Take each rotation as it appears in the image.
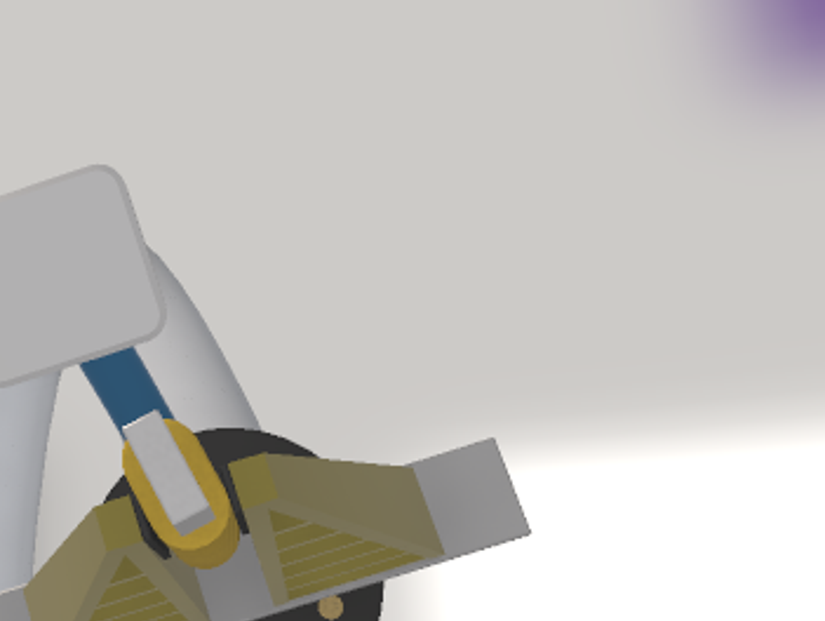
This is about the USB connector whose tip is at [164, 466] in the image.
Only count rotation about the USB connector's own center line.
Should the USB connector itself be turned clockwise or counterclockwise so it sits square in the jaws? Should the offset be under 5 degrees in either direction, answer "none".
clockwise

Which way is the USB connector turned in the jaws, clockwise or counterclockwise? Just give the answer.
counterclockwise
